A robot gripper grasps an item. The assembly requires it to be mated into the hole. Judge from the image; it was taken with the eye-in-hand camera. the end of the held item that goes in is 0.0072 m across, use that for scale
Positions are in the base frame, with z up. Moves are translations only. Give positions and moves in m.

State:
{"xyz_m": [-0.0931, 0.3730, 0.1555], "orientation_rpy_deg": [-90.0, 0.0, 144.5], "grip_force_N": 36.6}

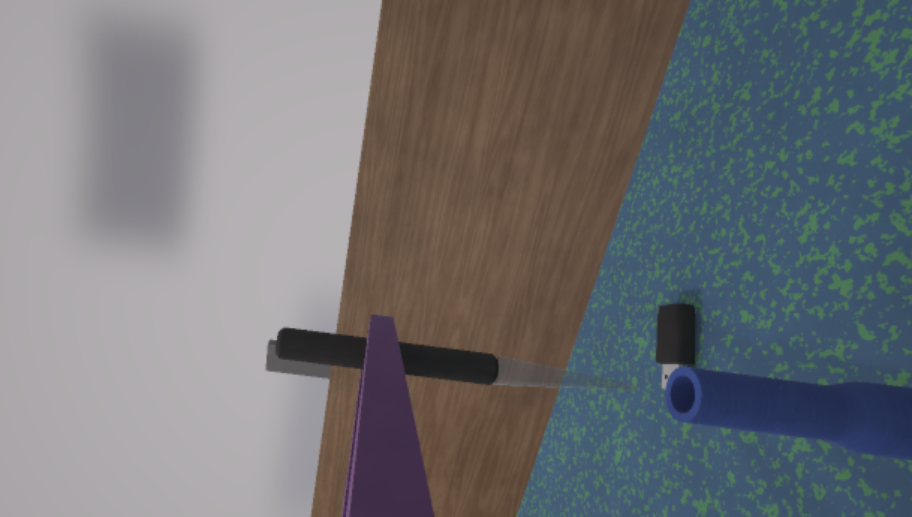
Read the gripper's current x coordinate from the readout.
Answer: -0.0931 m
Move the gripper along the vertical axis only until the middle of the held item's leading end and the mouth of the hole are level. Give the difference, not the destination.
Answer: [0.0000, 0.0000, -0.0117]
